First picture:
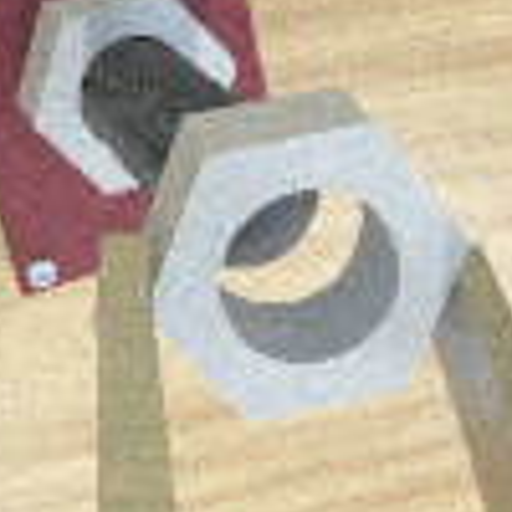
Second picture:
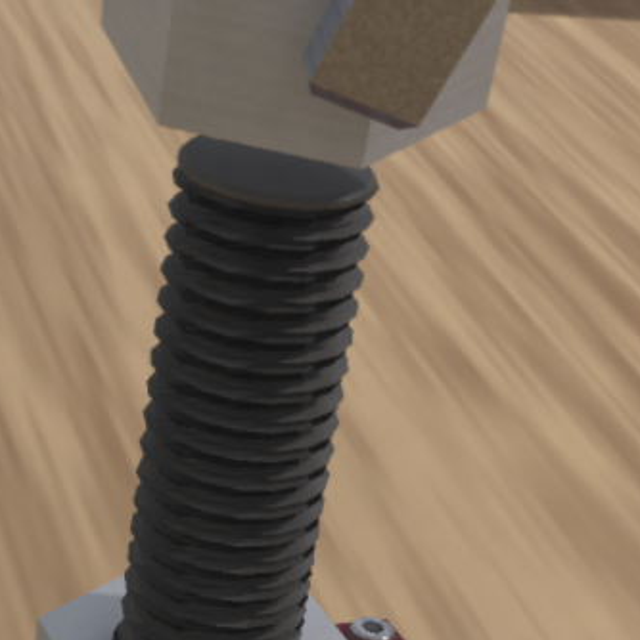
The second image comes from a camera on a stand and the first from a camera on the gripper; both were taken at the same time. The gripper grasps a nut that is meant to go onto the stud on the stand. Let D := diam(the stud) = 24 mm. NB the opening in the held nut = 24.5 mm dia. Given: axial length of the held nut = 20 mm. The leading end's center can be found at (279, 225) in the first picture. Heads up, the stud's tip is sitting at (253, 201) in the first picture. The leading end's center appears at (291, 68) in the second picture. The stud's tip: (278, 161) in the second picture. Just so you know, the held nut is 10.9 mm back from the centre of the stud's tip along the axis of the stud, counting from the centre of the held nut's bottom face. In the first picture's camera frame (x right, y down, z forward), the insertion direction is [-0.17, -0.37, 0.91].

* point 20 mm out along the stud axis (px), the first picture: (304, 248)
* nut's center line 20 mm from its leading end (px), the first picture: (310, 277)
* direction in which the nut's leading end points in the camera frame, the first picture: [0.01, -0.36, 0.93]
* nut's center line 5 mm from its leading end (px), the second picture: (298, 28)
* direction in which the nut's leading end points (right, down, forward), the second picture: [-0.13, 0.76, 0.64]
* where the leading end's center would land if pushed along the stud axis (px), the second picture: (278, 161)
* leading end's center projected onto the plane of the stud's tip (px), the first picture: (253, 201)
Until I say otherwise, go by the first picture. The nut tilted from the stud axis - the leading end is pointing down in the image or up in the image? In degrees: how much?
down, 1 deg
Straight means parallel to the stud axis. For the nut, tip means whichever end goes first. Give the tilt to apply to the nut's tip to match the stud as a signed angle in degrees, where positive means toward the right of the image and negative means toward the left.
-10°
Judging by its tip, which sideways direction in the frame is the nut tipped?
Right
